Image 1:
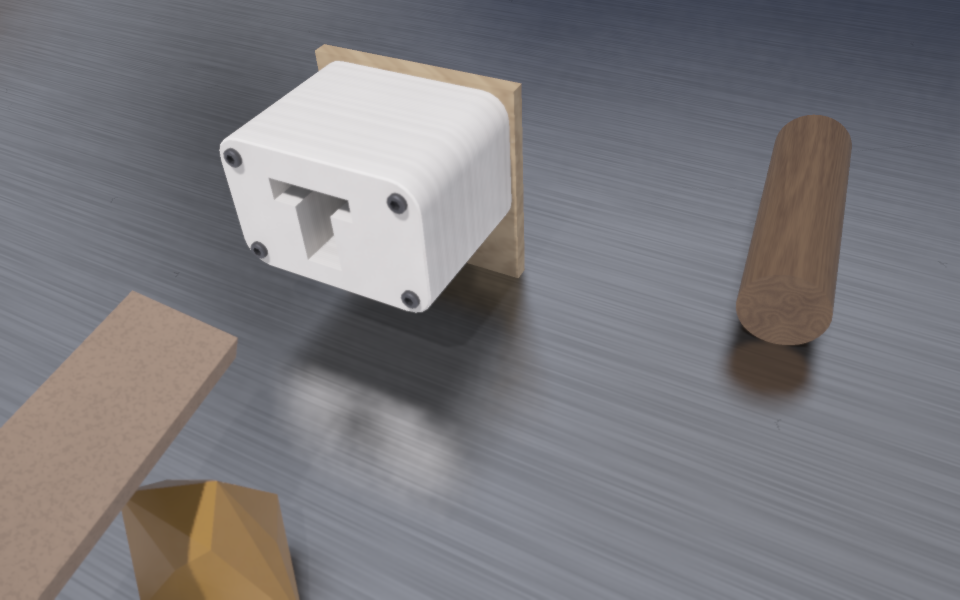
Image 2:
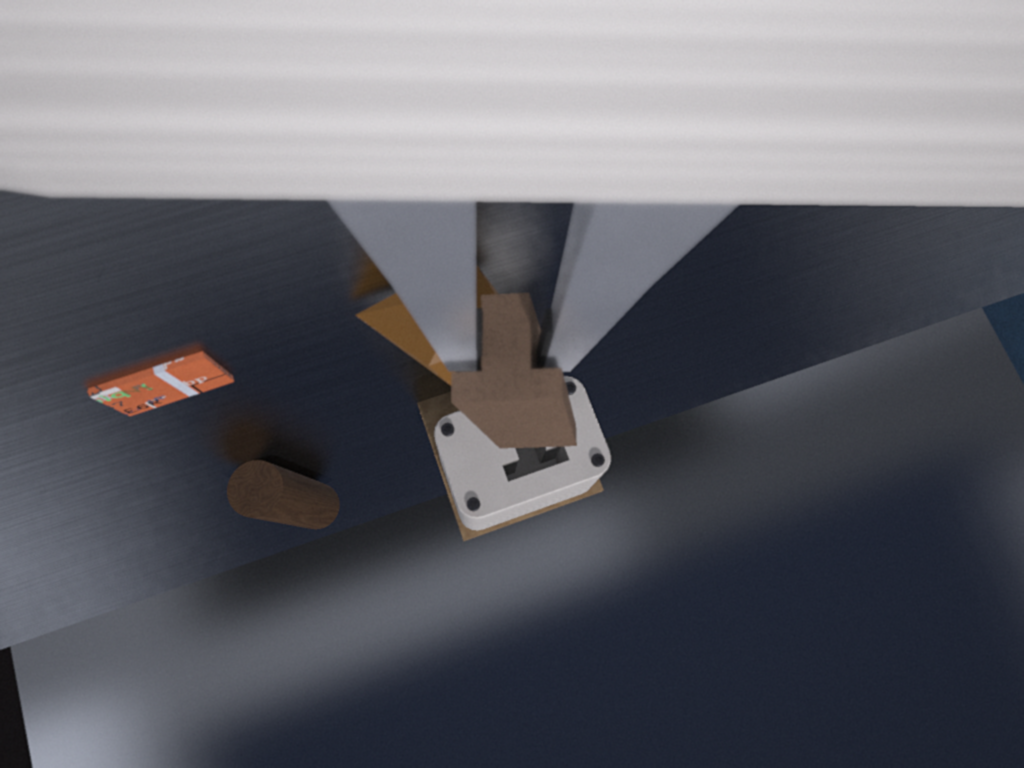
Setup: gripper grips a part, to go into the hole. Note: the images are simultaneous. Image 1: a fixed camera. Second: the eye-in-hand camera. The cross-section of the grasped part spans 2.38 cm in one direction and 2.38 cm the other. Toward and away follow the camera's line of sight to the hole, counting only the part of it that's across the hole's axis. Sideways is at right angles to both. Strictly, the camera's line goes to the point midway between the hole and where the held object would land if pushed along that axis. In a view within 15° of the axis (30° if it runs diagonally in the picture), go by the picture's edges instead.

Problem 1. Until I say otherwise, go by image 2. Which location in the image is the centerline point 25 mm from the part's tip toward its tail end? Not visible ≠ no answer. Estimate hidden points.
(529, 393)

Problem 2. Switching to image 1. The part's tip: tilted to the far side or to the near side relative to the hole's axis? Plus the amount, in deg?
7° to the far side

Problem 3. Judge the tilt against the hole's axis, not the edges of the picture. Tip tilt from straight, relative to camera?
7° away from the camera.

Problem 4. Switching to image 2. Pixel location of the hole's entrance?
(527, 440)

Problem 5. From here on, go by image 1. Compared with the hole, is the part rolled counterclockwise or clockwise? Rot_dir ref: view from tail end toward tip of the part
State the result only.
Clockwise

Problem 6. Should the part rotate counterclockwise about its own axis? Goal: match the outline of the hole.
Yes

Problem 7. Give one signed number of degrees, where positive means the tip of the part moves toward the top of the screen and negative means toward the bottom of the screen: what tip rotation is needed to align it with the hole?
-7

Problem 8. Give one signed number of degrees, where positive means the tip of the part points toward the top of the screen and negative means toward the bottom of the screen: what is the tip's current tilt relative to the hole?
7

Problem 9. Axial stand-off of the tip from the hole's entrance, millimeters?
47 mm

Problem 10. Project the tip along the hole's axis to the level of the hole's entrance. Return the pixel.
(316, 228)

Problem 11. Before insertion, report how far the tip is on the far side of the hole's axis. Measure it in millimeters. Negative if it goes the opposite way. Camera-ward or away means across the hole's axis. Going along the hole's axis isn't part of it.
0

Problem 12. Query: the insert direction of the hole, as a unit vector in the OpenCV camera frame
[0.47, -0.60, 0.64]

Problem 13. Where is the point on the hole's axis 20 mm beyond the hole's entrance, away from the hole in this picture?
(265, 275)

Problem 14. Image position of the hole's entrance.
(316, 228)

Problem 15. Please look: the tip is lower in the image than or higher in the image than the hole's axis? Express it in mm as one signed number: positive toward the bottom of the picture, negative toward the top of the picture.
0

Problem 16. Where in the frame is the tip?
(184, 349)

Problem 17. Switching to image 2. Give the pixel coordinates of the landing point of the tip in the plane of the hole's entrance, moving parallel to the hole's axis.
(527, 440)

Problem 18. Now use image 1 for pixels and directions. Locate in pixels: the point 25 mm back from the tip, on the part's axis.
(111, 438)

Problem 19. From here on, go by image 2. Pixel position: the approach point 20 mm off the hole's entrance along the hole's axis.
(531, 428)

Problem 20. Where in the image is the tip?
(537, 409)
